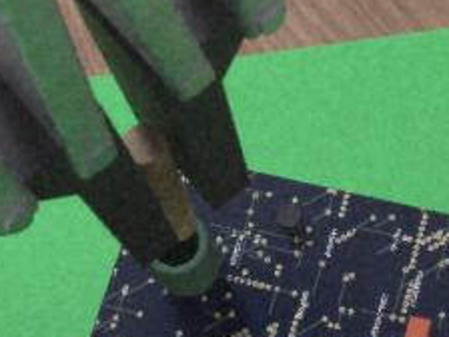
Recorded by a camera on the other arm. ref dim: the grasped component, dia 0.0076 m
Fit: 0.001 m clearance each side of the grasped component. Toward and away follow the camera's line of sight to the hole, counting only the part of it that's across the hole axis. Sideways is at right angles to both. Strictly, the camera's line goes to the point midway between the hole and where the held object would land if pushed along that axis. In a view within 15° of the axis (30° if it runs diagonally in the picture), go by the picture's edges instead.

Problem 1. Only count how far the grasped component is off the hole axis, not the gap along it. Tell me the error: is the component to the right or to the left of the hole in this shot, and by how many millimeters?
To the right, 2.1 millimeters
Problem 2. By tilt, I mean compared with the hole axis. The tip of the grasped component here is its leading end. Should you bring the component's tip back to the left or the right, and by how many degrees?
The right, 3°
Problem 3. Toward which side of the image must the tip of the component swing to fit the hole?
Right
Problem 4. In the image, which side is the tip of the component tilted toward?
Left
